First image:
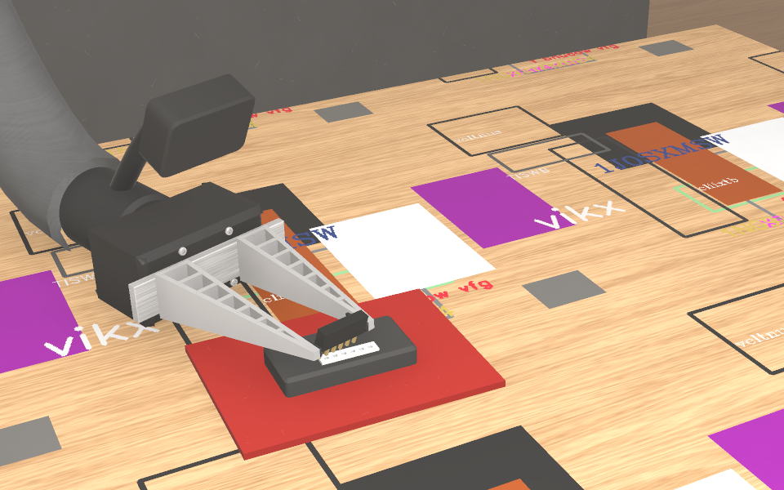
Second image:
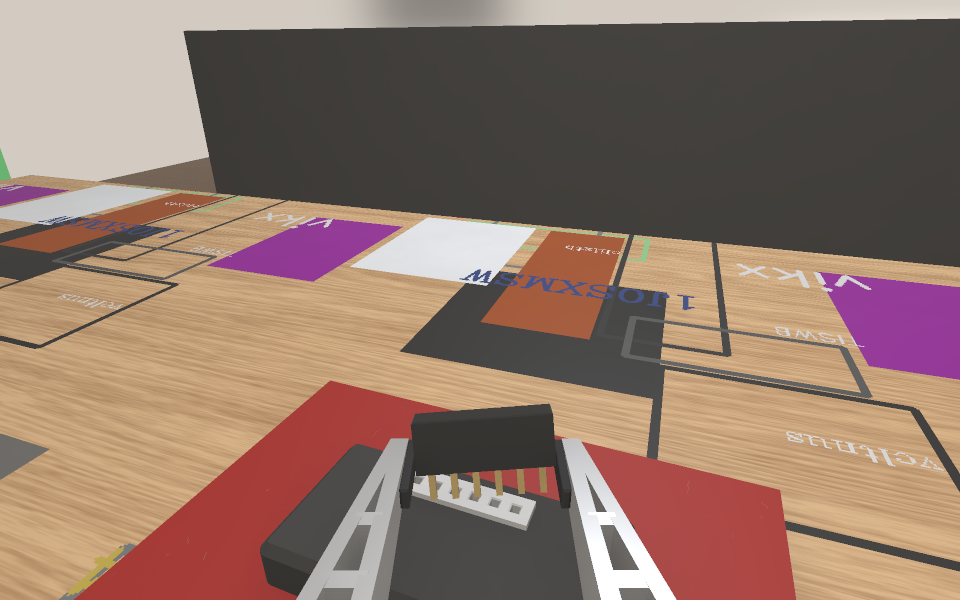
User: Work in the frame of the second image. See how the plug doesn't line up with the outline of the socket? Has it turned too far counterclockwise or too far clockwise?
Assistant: counterclockwise
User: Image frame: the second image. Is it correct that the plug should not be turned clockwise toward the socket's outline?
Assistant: No
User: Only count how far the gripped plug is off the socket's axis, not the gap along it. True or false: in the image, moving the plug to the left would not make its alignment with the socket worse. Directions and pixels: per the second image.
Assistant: True
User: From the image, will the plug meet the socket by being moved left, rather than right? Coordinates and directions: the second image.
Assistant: Yes
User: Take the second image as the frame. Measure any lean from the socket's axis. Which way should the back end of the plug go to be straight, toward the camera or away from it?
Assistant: Toward the camera, by 15°.
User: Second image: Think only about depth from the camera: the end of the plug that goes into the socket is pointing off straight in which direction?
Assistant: Toward the camera
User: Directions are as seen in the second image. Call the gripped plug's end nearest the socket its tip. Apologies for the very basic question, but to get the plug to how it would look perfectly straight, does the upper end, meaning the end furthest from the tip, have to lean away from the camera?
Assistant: No
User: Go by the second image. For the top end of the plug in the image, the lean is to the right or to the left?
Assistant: left
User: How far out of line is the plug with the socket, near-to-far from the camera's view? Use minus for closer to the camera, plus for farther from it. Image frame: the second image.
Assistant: -3.1 mm
